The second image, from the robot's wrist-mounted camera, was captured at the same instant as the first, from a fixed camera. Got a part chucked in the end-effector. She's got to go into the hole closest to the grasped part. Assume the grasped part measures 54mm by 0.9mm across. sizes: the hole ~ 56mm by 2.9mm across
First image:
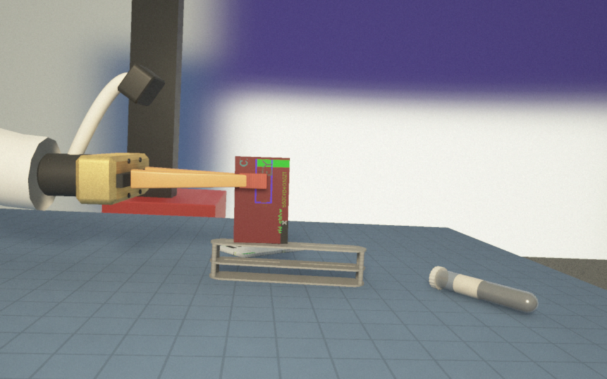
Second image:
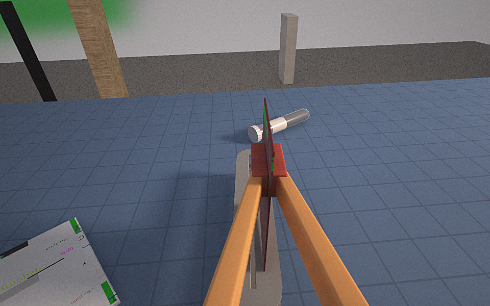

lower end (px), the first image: (260, 243)
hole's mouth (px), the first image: (252, 242)
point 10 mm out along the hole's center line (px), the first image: (253, 232)
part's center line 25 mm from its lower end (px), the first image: (261, 218)
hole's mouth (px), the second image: (252, 245)
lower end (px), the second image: (261, 233)
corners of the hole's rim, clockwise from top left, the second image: (249, 212), (253, 212), (255, 288), (250, 288)
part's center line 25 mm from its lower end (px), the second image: (263, 207)
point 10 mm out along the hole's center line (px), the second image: (252, 235)
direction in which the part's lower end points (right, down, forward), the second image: [0.00, 0.82, 0.58]
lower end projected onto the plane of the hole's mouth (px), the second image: (261, 234)
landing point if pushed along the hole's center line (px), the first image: (260, 243)
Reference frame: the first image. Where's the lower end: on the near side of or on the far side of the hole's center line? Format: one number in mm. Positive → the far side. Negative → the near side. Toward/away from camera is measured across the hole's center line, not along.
-7.2
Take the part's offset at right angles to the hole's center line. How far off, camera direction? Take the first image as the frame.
7.2 mm too close to the camera.
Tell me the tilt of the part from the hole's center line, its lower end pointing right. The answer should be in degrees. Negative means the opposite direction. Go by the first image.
+2
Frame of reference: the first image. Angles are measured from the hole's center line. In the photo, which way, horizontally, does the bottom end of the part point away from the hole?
Right
